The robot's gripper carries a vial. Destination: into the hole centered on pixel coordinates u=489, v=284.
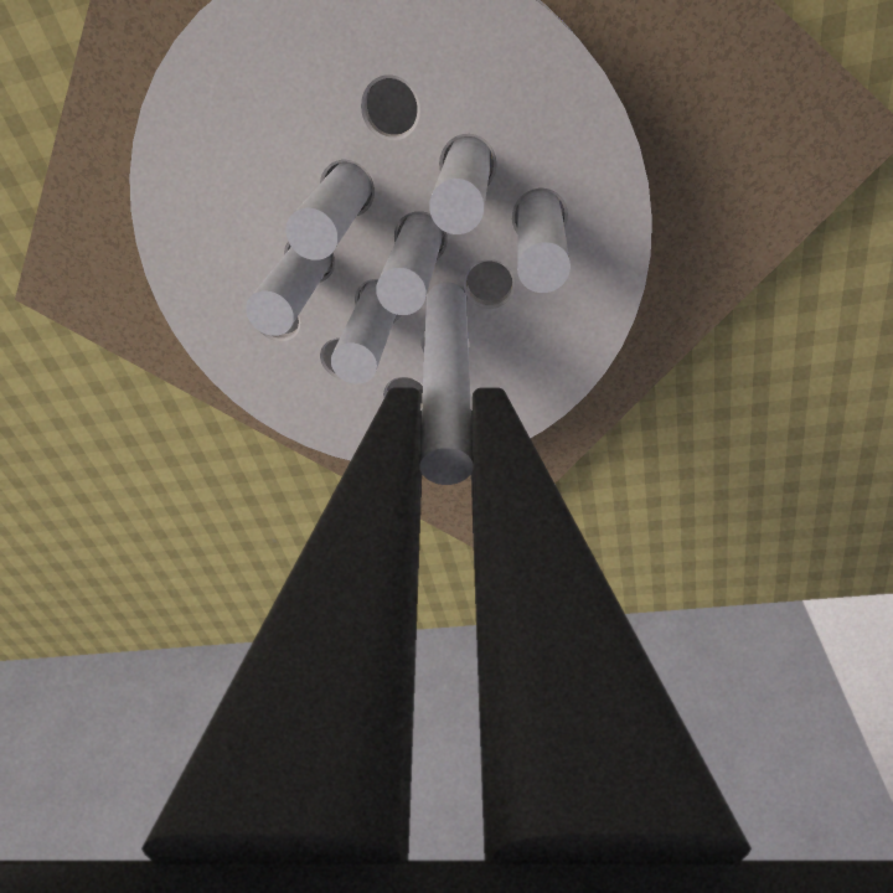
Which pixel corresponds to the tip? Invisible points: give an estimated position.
(446, 298)

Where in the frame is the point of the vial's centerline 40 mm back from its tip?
(446, 425)

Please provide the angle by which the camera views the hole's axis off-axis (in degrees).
22 deg

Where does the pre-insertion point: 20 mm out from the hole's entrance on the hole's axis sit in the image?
(485, 326)

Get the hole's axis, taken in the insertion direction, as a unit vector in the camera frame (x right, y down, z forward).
[0.09, -0.59, 0.80]

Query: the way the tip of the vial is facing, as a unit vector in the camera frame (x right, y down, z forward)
[0.00, -0.70, 0.71]

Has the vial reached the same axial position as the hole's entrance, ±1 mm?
yes

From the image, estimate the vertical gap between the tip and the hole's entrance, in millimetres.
0.8 mm

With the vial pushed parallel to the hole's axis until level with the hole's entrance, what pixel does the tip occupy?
(446, 296)

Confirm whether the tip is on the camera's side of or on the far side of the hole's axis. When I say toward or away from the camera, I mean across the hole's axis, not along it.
far side

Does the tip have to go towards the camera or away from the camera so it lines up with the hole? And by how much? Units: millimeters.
towards, 4.1 mm

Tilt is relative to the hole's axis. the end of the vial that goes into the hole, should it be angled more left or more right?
right

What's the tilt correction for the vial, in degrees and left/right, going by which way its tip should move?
6° right

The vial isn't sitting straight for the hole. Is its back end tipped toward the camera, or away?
Away

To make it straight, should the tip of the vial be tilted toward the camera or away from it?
The tip should be tilted 8° away from the camera.

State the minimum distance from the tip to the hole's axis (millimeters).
9.5 mm
